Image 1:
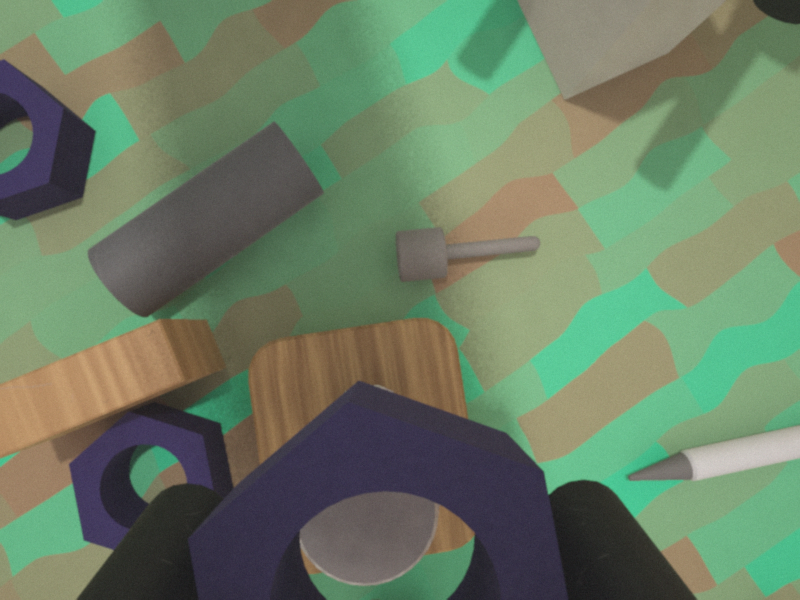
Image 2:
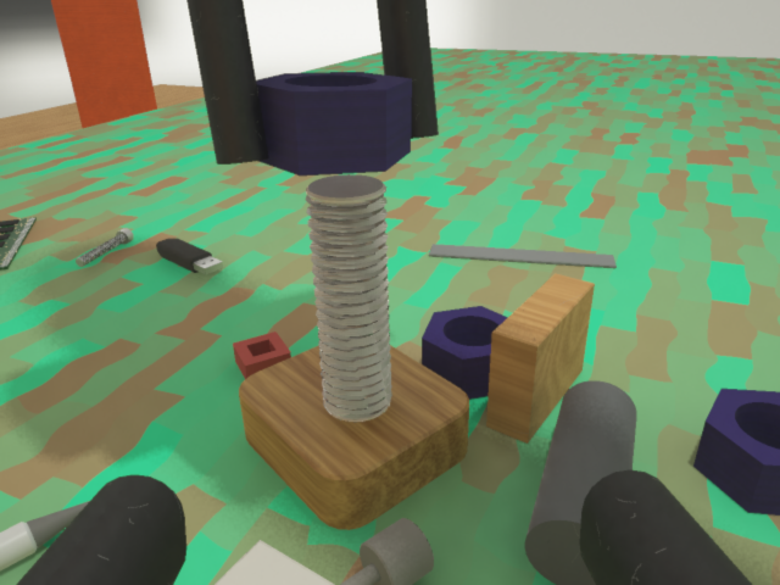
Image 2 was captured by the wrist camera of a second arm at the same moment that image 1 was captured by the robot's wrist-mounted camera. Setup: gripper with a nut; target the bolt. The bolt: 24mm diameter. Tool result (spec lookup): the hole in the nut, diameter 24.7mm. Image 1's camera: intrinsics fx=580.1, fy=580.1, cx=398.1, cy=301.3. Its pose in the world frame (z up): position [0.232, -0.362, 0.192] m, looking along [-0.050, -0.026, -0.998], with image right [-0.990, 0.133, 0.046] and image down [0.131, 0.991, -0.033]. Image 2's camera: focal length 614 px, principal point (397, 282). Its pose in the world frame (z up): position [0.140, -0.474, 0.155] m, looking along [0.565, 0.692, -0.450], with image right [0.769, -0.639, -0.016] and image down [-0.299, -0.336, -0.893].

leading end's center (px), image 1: (387, 535)
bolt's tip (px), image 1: (365, 512)
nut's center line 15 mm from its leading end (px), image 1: (386, 584)
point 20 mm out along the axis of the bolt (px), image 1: (364, 567)
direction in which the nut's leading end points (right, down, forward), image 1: [-0.01, 0.02, 1.00]
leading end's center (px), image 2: (333, 156)
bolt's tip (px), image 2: (345, 185)
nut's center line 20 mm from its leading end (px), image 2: (331, 82)
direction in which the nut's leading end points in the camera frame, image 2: [-0.01, 0.91, 0.42]
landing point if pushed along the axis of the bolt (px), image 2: (335, 187)
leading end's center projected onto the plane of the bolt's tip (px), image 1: (385, 513)
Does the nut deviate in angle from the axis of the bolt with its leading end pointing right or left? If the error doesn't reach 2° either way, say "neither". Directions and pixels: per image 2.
neither
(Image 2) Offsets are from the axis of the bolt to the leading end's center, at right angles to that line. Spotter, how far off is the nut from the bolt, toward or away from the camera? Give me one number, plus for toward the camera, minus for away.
+1 mm
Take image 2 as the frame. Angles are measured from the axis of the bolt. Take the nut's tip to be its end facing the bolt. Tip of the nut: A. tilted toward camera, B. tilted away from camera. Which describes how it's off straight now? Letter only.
A
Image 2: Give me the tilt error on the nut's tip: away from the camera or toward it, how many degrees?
Toward the camera, 2°
